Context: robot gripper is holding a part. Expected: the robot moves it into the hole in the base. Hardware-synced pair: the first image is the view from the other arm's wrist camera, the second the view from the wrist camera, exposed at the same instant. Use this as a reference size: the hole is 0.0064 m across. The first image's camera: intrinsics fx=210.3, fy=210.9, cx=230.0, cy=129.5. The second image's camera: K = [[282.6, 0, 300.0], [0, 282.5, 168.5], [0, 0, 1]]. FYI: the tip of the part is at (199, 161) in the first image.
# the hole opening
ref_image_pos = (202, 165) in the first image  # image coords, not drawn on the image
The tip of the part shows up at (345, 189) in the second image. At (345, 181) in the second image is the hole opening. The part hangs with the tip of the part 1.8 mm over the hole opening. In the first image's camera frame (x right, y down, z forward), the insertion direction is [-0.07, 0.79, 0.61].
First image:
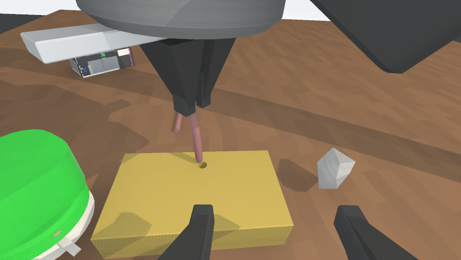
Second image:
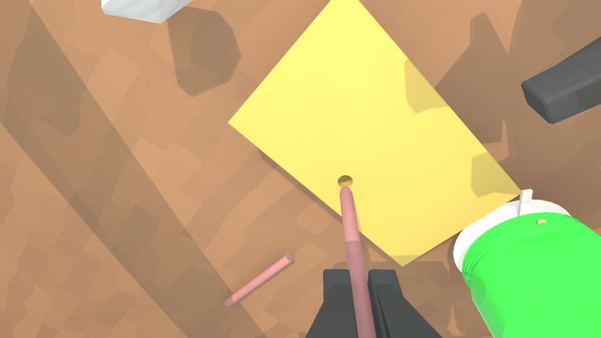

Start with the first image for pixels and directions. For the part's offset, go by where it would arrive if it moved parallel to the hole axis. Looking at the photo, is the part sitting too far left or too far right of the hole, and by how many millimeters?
Too far left, 2 mm

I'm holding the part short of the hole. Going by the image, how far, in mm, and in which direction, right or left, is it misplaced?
2 mm, left

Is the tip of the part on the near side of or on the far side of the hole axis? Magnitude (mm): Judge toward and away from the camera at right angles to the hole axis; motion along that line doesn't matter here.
2 mm to the far side

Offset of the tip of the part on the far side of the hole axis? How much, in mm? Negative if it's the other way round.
2

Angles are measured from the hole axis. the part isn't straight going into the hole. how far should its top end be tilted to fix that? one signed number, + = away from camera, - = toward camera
-5°

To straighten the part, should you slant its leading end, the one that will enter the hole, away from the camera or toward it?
away
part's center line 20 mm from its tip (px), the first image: (196, 138)
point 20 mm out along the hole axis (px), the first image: (202, 144)
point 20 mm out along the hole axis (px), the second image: (350, 209)
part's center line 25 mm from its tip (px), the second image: (351, 234)
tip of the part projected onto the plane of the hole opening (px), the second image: (344, 187)
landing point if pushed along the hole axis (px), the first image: (199, 163)

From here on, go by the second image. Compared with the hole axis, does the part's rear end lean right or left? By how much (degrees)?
1 deg left
